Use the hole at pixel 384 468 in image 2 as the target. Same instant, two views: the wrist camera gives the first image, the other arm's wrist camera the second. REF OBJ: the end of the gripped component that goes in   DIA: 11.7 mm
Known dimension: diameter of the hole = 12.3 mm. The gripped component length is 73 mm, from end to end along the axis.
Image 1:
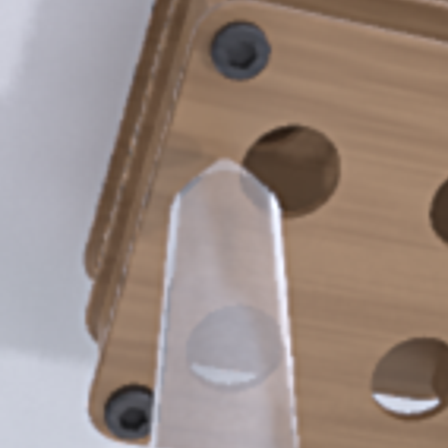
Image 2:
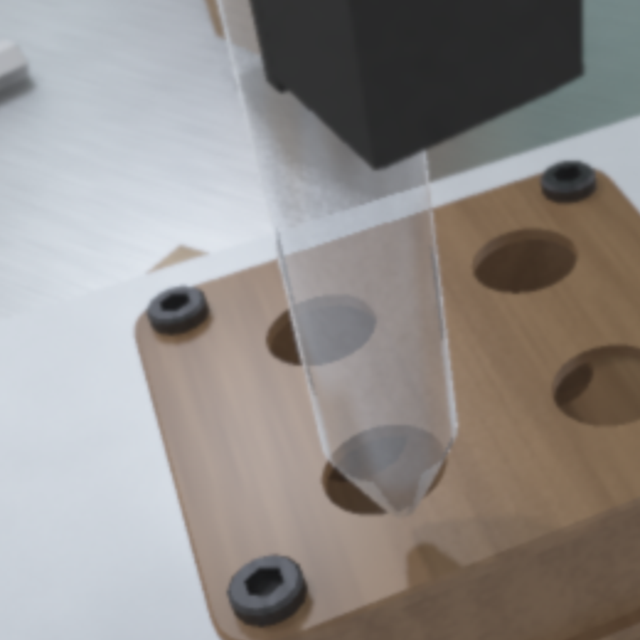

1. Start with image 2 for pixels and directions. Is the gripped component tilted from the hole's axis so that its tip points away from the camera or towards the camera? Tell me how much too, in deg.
away, 7°

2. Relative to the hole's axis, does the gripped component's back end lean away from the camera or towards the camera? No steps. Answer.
towards

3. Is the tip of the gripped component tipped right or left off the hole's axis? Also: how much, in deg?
left, 4°

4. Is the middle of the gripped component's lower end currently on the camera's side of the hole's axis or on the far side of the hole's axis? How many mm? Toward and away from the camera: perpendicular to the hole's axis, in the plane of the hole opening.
camera's side, 9 mm

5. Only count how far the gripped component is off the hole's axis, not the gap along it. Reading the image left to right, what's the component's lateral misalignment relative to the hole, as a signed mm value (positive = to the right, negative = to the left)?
+1 mm

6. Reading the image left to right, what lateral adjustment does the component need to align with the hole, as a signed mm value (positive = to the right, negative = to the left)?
-1 mm
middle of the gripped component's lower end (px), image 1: x=225, y=170
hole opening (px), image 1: x=290, y=172
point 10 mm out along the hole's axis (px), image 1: x=307, y=216
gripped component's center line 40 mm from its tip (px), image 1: x=224, y=416
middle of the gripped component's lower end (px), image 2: x=402, y=504
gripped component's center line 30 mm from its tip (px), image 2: x=359, y=257
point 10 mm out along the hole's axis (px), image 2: x=362, y=392
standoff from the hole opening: 3 mm
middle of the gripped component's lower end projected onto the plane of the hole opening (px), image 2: x=408, y=528
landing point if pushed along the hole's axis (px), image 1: x=221, y=157
